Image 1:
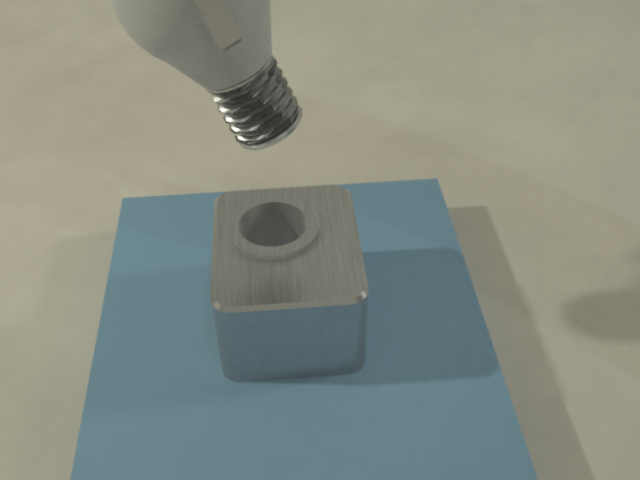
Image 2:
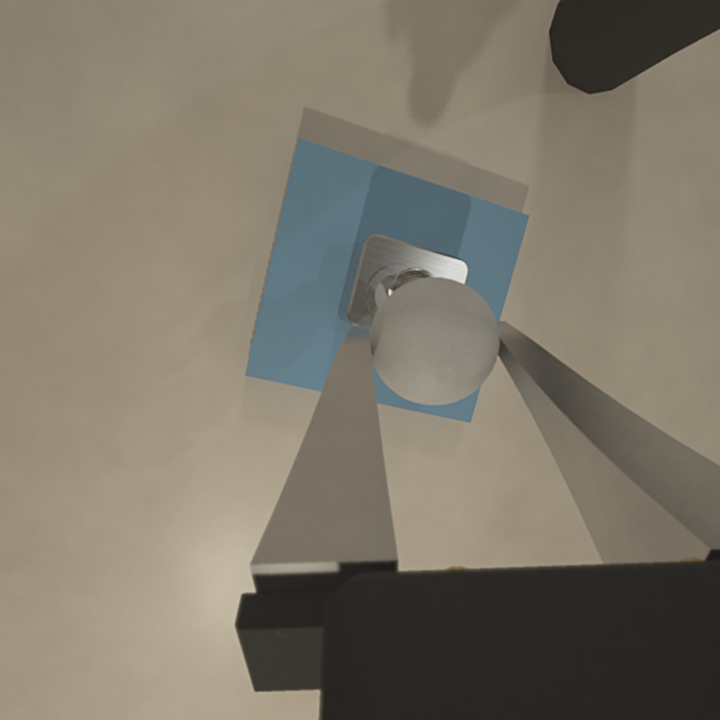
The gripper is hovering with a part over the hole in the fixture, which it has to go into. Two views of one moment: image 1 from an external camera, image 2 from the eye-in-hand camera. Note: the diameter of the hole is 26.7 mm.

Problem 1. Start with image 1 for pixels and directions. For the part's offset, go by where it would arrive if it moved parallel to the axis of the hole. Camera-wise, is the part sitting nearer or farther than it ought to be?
farther
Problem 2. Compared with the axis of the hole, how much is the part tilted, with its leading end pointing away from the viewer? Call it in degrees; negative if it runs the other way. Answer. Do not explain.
-4
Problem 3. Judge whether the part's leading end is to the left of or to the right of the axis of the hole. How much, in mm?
right, 1.9 mm
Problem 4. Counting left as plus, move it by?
1.9 mm
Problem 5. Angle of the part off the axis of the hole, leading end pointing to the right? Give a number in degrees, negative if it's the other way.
23
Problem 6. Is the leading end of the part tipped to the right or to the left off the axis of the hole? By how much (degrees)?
right, 23 deg
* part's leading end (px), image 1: (271, 128)
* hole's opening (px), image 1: (272, 223)
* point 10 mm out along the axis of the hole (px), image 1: (271, 203)
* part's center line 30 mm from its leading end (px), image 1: (231, 56)
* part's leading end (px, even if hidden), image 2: (413, 291)
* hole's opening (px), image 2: (396, 296)
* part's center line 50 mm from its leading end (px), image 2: (430, 334)
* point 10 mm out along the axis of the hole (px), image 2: (401, 296)
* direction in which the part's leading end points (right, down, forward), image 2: [-0.02, -0.49, 0.87]
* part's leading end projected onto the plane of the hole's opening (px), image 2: (392, 291)
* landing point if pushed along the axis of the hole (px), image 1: (277, 217)
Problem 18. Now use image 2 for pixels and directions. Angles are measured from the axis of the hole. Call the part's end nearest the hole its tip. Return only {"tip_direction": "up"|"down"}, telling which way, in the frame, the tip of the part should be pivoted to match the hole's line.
{"tip_direction": "down"}
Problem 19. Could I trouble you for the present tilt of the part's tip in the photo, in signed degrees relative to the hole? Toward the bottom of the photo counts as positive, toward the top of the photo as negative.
-21°
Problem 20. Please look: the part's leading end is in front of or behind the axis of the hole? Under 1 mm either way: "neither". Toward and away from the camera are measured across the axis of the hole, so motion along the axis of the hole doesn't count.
in front
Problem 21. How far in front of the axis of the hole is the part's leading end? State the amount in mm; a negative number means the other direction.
2.7
